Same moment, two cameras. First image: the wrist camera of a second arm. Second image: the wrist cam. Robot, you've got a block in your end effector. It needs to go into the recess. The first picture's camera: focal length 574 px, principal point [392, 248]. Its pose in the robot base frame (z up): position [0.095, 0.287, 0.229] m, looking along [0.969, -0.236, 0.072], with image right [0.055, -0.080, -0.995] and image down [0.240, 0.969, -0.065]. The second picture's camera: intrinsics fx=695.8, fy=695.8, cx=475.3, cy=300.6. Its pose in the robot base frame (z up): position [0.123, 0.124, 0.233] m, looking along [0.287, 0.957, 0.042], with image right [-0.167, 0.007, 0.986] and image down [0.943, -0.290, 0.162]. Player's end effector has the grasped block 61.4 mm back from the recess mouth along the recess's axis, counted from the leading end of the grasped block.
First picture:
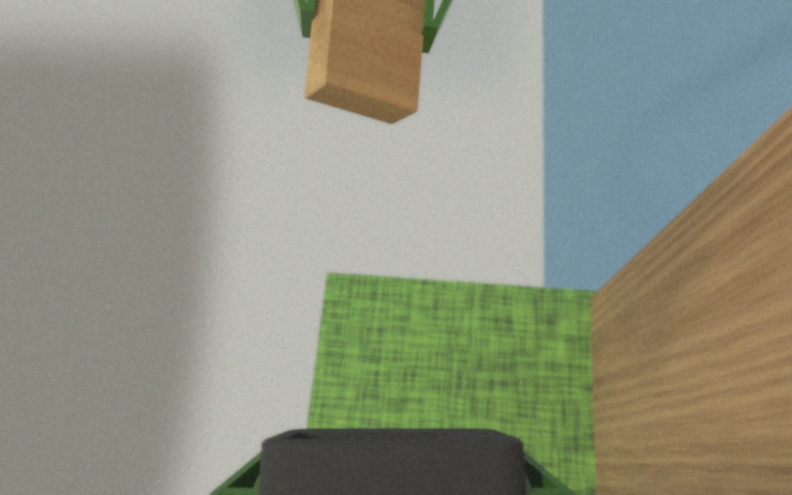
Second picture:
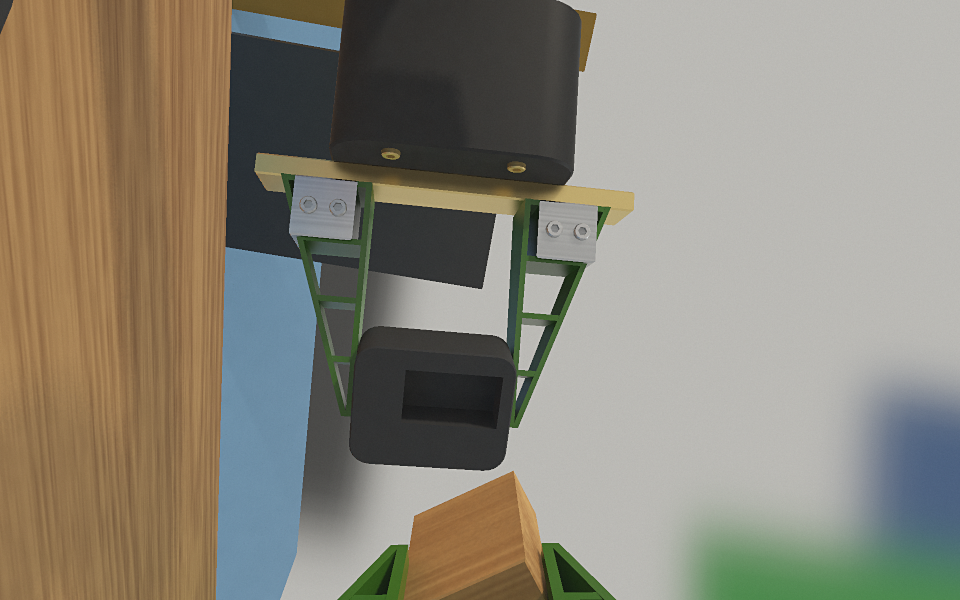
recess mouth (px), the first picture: [365, 435]
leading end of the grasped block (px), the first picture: [361, 106]
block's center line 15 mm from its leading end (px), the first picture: [367, 33]
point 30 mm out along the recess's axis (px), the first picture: [366, 271]
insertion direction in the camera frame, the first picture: [0.00, 0.97, -0.24]
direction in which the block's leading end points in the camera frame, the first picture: [-0.08, 0.99, -0.14]
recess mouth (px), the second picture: [451, 400]
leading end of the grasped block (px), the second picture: [474, 513]
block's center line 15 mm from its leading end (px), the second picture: [475, 560]
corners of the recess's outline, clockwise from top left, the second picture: [405, 369], [503, 377], [496, 429], [400, 422]
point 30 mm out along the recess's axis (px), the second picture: [457, 457]
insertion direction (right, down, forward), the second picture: [-0.07, -0.30, 0.95]
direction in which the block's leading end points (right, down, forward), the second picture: [-0.01, -0.20, 0.98]
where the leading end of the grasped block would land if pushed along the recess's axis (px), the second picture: [458, 377]
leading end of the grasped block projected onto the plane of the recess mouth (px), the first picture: [356, 438]

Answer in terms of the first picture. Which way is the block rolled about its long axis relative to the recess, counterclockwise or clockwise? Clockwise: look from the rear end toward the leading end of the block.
counterclockwise

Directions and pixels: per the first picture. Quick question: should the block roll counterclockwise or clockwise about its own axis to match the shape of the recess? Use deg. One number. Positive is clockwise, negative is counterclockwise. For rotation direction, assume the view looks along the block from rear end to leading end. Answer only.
32

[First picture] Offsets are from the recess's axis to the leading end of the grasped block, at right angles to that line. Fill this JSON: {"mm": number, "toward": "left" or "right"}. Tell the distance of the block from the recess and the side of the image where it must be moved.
{"mm": 1, "toward": "right"}

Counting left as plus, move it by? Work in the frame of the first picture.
-1 mm

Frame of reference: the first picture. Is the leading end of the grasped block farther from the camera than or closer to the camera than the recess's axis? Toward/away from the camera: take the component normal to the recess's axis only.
closer

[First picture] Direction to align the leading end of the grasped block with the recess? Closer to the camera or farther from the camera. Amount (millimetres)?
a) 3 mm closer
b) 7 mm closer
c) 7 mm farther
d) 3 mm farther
c

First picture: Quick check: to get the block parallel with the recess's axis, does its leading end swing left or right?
right

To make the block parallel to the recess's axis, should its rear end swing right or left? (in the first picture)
left

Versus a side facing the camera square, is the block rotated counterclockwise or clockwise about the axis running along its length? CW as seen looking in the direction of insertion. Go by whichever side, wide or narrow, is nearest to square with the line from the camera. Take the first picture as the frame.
counterclockwise

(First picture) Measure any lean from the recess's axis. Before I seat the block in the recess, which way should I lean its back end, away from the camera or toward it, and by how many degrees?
Away from the camera, by 6 degrees.

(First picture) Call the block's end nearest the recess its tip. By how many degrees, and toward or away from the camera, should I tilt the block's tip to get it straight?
6 degrees, toward the camera.

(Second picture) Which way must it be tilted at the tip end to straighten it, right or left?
left

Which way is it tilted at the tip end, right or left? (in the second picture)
right
